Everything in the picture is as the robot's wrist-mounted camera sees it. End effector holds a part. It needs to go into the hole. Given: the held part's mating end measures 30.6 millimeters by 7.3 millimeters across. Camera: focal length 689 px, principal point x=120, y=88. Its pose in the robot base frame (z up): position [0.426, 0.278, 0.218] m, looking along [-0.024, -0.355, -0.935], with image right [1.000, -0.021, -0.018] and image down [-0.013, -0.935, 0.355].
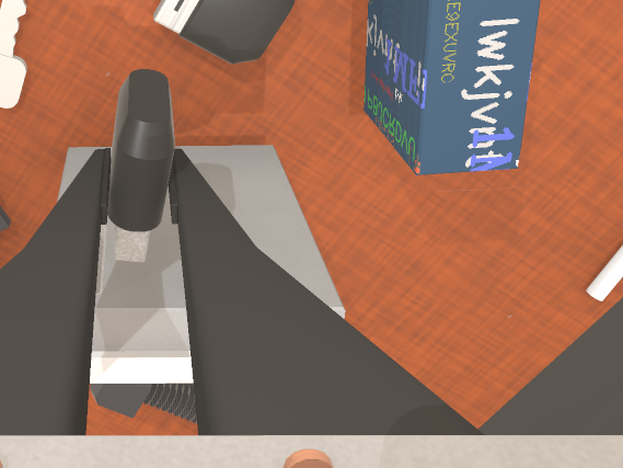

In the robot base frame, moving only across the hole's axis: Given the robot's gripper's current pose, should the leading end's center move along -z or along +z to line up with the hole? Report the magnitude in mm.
+z, 0.3 mm
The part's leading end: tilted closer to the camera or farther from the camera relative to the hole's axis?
Farther
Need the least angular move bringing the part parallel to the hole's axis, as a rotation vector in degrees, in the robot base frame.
[-9, 0, 8]
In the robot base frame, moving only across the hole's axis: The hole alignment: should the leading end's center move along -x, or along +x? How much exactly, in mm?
-x, 10.9 mm
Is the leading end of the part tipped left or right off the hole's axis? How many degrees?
Left, 7.2 degrees
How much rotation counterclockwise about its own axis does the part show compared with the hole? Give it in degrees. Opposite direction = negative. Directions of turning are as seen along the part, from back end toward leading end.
0.0
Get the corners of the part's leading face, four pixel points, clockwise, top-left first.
x=117, y=178, x=144, y=181, x=145, y=263, x=113, y=260
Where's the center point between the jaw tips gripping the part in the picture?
x=138, y=155
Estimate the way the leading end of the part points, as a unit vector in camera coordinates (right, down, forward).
[-0.11, 0.86, 0.49]
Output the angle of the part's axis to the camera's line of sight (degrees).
50.1 degrees
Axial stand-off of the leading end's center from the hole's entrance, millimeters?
10.5 mm
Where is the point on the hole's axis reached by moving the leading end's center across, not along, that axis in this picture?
x=85, y=218
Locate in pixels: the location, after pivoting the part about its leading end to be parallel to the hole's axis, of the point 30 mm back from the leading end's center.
x=128, y=104
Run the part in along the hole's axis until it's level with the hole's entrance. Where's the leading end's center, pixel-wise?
x=130, y=254
